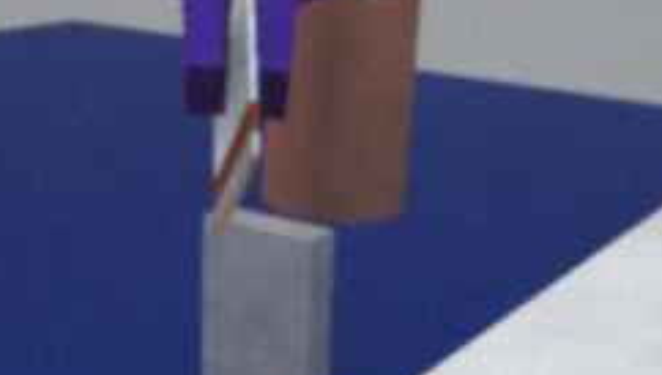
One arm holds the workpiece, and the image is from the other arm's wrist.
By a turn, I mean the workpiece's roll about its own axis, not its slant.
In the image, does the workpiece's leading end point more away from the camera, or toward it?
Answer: Toward

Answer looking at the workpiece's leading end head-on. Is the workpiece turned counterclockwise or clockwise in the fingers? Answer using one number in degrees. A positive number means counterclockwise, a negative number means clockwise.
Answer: -13
